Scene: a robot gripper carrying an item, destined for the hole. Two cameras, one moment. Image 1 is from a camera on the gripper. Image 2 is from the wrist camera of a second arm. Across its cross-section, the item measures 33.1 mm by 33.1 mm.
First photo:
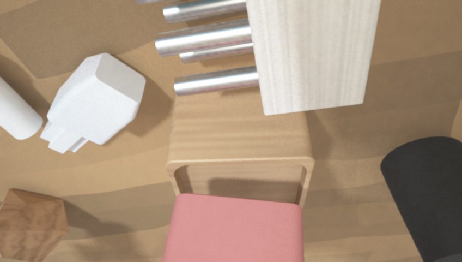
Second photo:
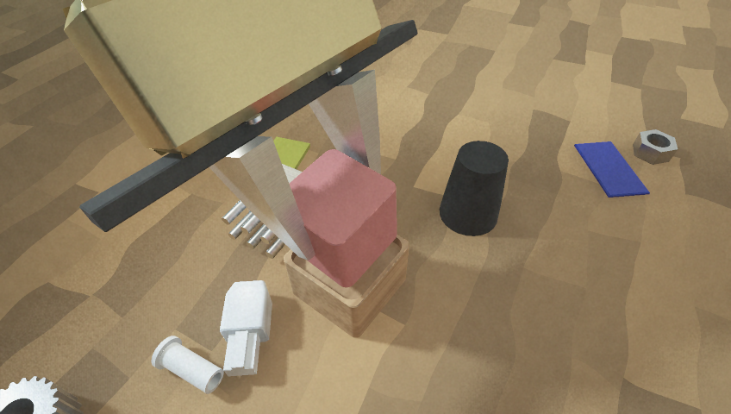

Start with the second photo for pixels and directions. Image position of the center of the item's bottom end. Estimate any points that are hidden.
[344, 239]
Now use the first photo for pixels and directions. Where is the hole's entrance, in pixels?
[241, 196]
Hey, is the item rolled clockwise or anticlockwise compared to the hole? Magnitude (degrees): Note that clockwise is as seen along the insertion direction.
Clockwise, 3 deg
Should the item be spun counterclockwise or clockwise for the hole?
Counterclockwise
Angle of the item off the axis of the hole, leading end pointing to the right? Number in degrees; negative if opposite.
6
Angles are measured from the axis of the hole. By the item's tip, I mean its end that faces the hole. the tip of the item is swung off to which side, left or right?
right
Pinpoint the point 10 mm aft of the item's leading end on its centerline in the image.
[234, 258]
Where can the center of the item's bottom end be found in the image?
[237, 223]
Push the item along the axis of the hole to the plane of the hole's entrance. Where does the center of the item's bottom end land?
[237, 196]
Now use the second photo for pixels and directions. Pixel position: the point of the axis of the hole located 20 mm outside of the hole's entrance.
[344, 220]
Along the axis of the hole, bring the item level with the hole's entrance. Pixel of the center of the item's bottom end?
[345, 252]
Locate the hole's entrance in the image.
[347, 250]
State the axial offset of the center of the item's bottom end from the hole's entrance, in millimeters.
9 mm
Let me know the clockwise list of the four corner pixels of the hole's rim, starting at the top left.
[285, 257], [341, 205], [406, 243], [354, 304]
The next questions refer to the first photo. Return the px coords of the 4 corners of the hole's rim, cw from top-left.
[170, 165], [309, 161], [295, 220], [190, 222]
